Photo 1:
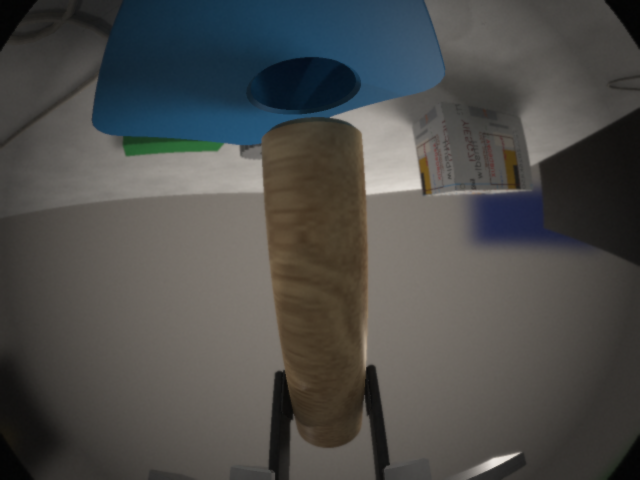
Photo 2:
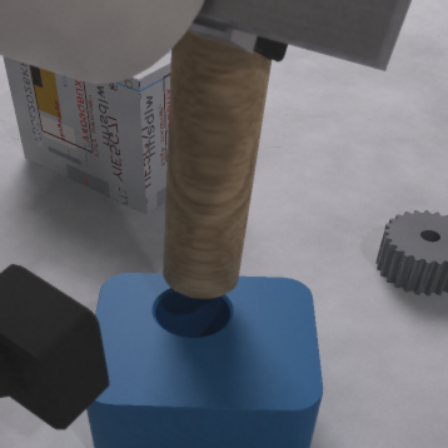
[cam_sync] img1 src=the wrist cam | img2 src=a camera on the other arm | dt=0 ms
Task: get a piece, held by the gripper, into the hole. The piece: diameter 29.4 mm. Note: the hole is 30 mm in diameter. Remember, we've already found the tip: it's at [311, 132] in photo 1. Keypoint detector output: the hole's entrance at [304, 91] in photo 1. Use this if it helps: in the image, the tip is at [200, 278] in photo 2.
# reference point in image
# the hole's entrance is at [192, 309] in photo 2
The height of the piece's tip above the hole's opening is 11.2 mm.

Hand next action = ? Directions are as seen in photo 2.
Tilt the piece's tail end 4° left, pivoting on its tip. Move the piece 3 mm left and 5 mm to the near side. Then slide it straight in.
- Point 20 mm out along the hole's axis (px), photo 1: [311, 155]
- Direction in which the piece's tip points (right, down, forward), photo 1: [-0.06, -0.98, -0.16]
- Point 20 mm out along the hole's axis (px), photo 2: [192, 267]
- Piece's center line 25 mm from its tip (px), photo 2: [206, 220]
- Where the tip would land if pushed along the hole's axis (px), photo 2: [200, 301]
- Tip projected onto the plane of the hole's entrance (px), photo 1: [307, 100]
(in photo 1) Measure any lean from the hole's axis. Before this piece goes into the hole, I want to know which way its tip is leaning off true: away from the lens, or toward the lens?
Toward the lens
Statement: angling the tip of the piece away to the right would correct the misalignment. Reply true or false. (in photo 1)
false
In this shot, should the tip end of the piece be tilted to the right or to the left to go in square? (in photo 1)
It should be tilted to the left.
